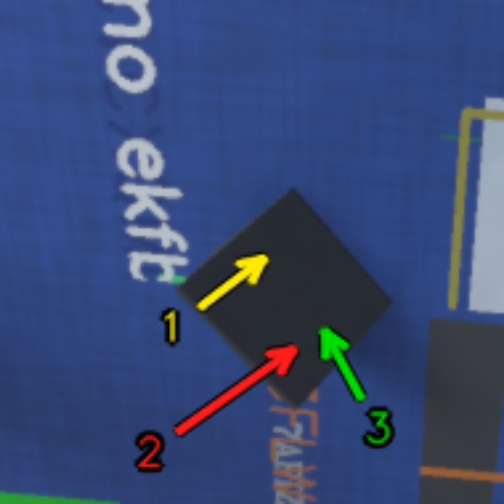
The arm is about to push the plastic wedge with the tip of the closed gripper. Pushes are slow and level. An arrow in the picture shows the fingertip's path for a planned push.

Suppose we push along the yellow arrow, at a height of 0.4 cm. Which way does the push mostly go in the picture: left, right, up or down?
right

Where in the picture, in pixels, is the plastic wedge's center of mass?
[288, 296]

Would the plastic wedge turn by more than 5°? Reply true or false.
true
